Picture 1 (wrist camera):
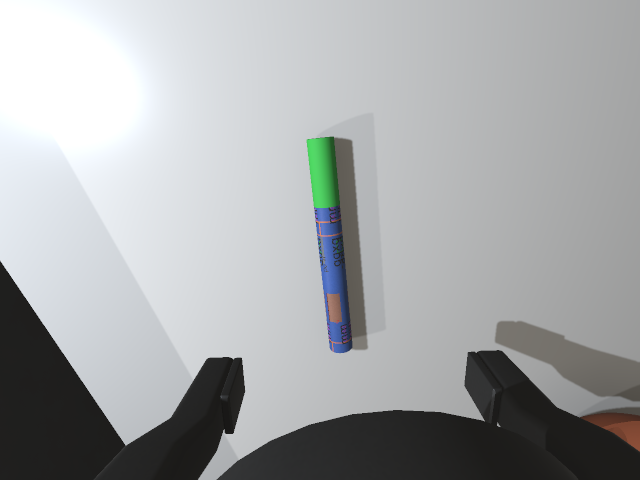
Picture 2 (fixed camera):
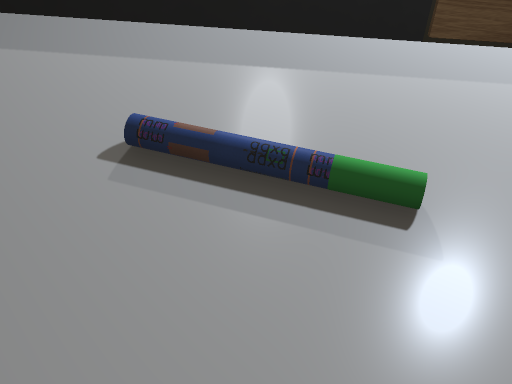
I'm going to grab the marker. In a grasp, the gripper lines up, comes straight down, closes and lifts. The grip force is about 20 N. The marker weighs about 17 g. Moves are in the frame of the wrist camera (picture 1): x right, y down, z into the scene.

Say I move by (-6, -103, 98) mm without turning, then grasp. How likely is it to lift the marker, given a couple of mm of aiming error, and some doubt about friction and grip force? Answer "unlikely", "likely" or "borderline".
likely

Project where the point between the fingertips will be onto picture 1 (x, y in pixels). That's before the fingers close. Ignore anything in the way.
(328, 135)

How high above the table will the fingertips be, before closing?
6 mm
